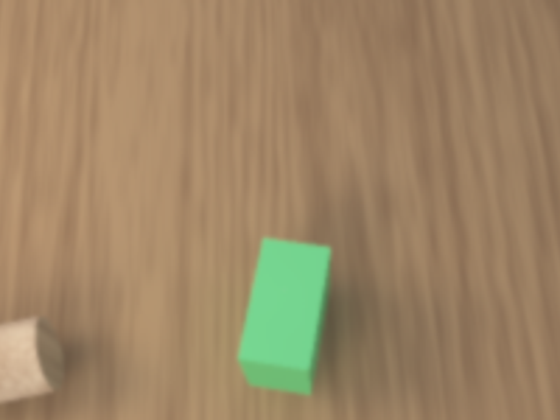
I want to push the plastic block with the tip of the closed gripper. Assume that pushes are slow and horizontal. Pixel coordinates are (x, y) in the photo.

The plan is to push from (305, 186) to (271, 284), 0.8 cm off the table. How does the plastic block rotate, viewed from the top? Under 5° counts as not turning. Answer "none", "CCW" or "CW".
CCW
